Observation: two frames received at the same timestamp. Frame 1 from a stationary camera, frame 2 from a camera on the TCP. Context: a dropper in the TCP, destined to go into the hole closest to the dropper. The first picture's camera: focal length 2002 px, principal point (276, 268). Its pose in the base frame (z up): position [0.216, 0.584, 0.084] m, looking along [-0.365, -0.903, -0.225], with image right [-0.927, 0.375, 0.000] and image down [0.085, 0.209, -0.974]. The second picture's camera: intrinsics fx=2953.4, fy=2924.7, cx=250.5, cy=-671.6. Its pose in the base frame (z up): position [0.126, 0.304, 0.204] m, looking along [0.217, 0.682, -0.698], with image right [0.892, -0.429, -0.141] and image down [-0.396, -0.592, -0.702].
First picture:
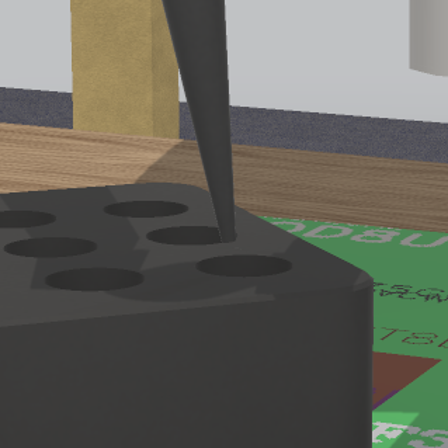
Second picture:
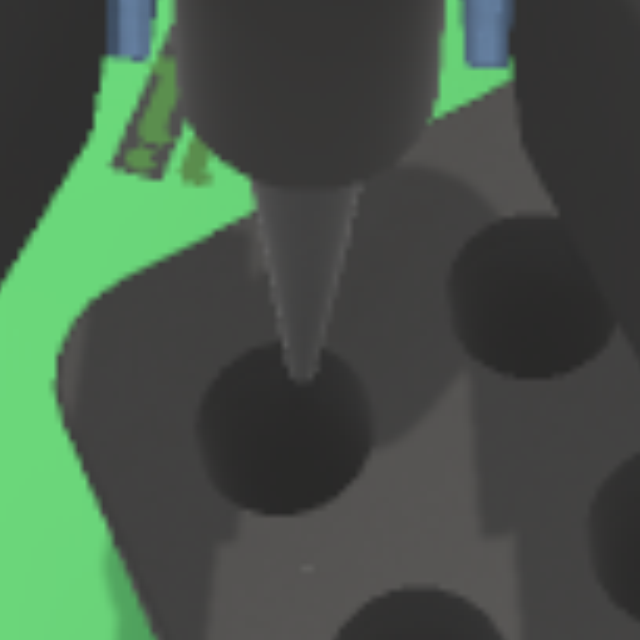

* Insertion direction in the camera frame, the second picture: [0.14, 0.70, 0.70]
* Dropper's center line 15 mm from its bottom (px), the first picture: (208, 104)
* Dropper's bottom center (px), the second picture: (301, 369)
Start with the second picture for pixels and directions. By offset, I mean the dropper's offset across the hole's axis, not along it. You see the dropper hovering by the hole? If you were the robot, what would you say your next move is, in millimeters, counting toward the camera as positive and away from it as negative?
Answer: +1.5 mm
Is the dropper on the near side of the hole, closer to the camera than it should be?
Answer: No
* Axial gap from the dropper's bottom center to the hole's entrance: 3.2 mm
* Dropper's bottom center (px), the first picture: (228, 241)
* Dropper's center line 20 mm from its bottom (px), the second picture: (305, 205)
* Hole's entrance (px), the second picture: (284, 426)
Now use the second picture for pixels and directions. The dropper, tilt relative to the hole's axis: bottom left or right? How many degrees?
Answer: 8° left
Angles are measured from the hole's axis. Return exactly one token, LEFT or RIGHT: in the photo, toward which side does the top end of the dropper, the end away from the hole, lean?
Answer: RIGHT
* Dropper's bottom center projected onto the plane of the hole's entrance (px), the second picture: (308, 393)
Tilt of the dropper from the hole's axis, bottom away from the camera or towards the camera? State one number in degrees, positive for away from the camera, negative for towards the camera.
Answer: 2
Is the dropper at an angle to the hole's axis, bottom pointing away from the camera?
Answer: Yes
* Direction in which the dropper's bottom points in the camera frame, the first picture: [0.14, 0.97, 0.21]
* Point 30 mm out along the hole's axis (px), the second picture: (208, 178)
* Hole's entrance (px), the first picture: (244, 265)
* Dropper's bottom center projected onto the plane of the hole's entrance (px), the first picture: (229, 269)
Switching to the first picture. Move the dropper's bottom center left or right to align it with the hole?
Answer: Right
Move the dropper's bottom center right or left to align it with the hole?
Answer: Right
